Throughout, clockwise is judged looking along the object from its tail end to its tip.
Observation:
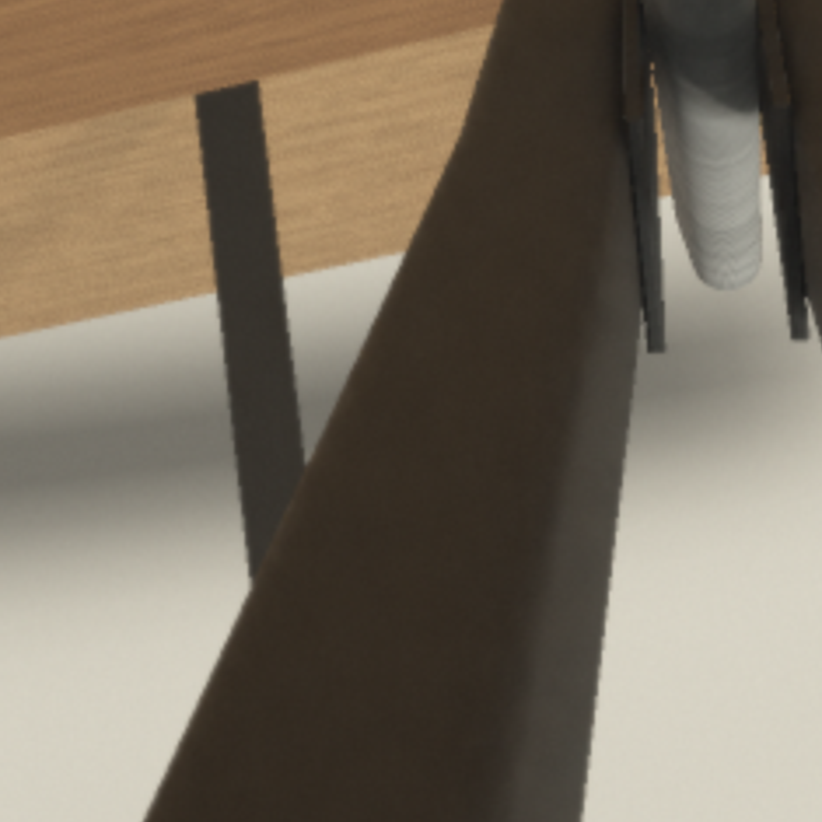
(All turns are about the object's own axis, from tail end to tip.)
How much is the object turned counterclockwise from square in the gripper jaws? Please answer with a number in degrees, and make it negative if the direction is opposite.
+14

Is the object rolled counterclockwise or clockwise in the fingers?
Counterclockwise
